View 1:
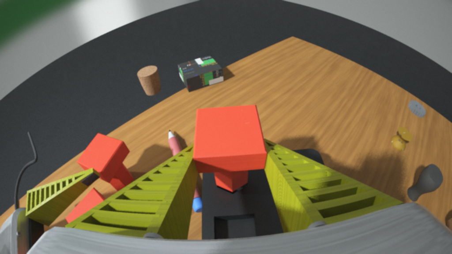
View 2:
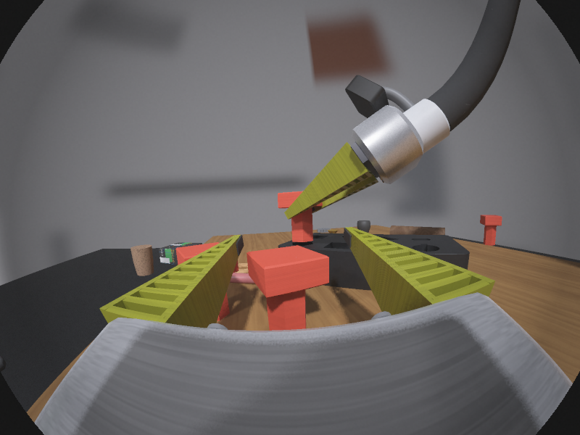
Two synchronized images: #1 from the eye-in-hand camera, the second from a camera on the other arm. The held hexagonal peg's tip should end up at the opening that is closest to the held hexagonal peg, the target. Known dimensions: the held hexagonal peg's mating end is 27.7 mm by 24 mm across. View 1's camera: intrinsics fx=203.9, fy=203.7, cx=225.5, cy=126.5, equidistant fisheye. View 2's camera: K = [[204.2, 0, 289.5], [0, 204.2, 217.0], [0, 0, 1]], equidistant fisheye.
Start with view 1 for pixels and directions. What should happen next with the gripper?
It's lined up and straight, so slide it straight in.
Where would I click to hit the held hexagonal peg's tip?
(231, 176)
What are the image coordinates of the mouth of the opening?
(231, 178)
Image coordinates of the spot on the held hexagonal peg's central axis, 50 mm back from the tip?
(228, 134)
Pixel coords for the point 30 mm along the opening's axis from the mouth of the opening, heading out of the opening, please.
(230, 157)
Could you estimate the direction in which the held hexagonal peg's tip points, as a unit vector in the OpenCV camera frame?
[0.06, 0.69, 0.72]
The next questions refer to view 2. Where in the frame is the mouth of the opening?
(302, 243)
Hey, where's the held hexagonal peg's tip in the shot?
(302, 240)
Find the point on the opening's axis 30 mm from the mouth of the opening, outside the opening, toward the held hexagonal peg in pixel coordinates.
(301, 218)
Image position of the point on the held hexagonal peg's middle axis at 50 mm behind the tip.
(300, 197)
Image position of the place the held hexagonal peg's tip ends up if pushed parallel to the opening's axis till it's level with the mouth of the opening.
(302, 243)
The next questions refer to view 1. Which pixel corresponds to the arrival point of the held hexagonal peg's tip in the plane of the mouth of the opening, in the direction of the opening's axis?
(231, 178)
